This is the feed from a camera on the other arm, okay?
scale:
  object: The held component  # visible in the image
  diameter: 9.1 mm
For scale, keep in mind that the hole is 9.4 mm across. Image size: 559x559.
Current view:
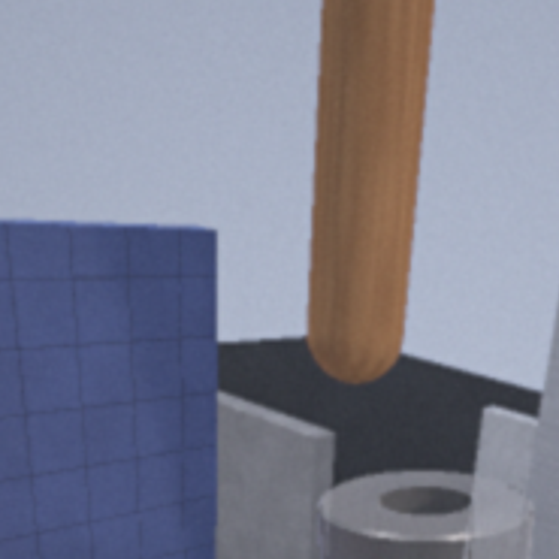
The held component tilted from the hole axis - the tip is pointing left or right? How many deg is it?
left, 5.6 degrees
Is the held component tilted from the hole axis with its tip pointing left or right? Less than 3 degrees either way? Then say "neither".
left
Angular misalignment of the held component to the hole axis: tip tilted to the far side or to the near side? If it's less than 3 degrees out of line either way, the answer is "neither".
neither
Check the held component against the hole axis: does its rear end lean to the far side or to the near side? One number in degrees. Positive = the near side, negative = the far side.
-0.6
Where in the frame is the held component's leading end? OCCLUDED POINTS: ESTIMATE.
(352, 381)
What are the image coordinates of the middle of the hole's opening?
(425, 500)
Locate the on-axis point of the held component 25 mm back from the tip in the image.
(373, 68)
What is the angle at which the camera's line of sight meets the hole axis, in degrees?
72.5 degrees
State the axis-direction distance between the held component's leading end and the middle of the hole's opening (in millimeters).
11.1 mm
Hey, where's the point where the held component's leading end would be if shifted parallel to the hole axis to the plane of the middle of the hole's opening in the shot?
(354, 494)
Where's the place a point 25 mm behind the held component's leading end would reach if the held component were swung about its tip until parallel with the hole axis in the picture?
(344, 66)
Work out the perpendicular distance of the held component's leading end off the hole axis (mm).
7.3 mm
